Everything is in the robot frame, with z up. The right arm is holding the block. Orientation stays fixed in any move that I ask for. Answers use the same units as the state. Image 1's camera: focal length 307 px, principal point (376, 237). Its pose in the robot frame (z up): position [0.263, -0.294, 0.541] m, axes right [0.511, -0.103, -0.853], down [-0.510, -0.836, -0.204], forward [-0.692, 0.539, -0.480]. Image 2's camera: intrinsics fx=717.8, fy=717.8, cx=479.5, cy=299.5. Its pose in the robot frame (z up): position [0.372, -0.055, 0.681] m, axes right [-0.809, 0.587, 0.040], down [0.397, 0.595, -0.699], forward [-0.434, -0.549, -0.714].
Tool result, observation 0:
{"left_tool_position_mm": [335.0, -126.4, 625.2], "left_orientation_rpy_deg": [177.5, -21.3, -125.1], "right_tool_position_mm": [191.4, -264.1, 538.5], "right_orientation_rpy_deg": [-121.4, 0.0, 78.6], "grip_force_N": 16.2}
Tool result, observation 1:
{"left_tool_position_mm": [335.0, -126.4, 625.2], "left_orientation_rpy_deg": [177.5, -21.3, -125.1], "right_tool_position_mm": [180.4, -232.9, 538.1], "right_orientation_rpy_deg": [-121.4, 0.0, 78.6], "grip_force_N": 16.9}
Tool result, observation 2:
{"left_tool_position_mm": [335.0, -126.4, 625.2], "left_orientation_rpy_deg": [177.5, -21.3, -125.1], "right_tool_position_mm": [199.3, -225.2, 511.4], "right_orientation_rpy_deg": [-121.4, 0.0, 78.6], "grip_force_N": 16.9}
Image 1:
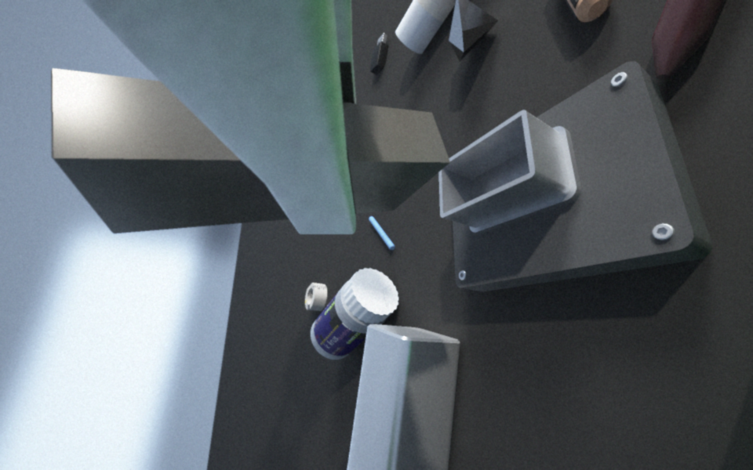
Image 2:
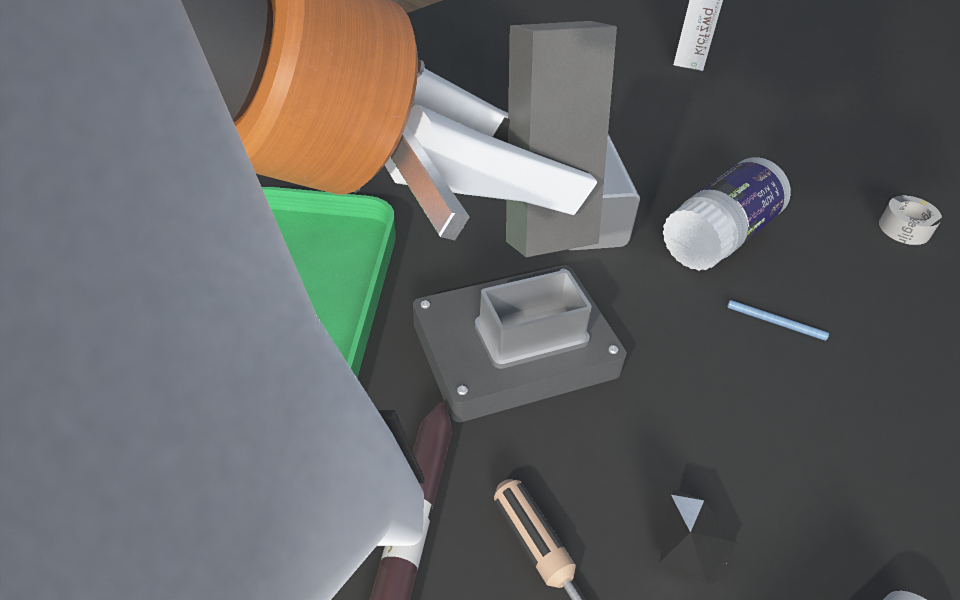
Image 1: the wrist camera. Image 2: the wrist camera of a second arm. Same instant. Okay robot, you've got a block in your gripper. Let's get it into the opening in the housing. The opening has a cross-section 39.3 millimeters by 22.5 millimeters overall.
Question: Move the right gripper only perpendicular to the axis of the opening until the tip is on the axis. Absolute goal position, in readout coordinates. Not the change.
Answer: [207.2, -222.2, 511.4]

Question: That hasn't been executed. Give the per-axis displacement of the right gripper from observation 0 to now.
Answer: [7.9, 38.9, -27.1]
